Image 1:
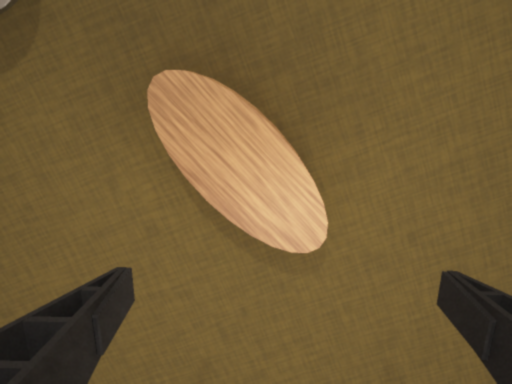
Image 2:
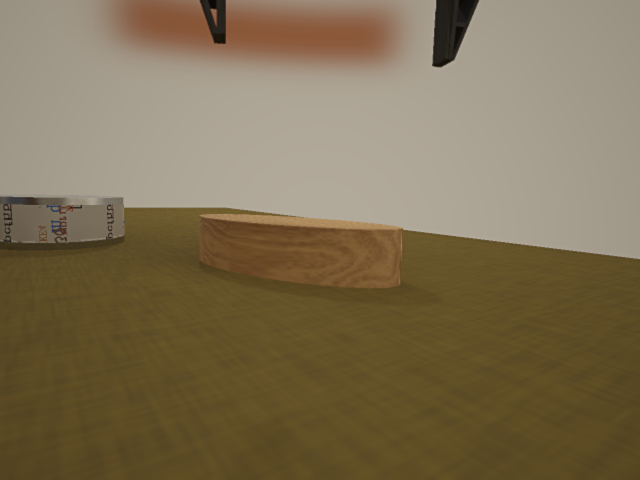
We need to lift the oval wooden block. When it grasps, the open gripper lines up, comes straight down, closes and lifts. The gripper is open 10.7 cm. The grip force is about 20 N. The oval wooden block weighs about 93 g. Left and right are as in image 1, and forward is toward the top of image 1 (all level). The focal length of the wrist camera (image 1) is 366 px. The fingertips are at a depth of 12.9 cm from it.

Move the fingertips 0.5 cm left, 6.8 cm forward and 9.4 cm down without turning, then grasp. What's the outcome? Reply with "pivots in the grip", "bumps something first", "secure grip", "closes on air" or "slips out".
bumps something first

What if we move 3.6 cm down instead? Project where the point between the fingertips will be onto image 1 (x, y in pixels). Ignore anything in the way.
[280, 243]

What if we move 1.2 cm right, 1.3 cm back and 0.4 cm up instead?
[319, 324]

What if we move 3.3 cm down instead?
[280, 246]

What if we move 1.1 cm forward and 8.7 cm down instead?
[275, 188]
